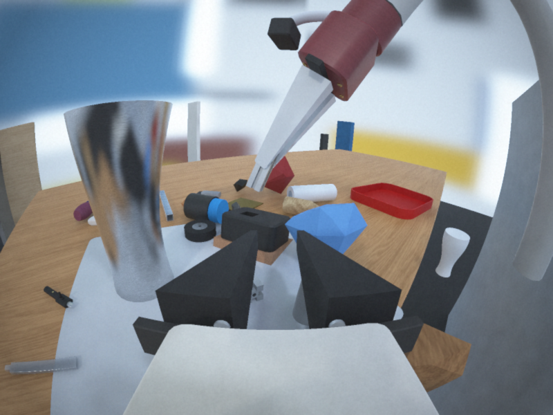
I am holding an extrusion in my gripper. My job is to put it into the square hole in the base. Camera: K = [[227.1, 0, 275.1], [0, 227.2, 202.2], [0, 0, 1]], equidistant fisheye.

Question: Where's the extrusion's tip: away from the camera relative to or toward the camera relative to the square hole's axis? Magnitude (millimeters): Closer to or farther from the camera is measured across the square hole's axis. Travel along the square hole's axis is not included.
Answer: Can't tell exactly from this view: probably between 12.0 mm toward and 6.0 mm away. A closer look or another angle would help.
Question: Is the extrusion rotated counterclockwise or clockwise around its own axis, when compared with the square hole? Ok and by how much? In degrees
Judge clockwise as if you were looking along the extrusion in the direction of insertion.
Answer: Hard to tell from this view: probably between 5 deg clockwise and 28 deg counterclockwise. A closer look or another angle would help.
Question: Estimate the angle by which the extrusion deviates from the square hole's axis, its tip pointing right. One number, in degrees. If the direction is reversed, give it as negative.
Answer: -18
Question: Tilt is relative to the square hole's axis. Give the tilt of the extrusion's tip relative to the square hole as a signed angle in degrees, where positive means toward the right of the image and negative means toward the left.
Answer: -18°
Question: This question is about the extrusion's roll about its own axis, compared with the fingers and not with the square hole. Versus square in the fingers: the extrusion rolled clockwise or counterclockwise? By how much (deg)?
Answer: Hard to tell from this view: somewhere between 8 deg clockwise and 25 deg counterclockwise. A closer look or another angle would help.
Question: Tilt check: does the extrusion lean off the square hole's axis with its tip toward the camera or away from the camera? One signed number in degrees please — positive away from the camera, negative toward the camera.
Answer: 3
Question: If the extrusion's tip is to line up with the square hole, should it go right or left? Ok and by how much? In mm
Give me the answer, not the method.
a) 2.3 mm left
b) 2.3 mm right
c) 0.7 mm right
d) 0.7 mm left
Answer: a
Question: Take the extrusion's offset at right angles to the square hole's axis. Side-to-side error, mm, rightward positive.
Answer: 2.3 mm
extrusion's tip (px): [254, 188]
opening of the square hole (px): [249, 214]
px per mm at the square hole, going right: 0.9
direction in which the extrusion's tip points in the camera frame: [-0.42, 0.89, 0.19]
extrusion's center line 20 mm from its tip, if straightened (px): [256, 169]
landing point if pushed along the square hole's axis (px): [251, 214]
